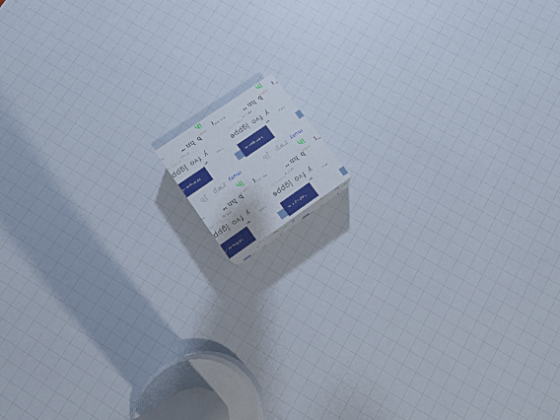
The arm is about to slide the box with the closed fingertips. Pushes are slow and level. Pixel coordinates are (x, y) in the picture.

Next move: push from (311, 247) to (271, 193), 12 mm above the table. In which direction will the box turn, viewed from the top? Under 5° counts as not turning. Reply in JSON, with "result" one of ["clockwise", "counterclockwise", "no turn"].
{"result": "no turn"}
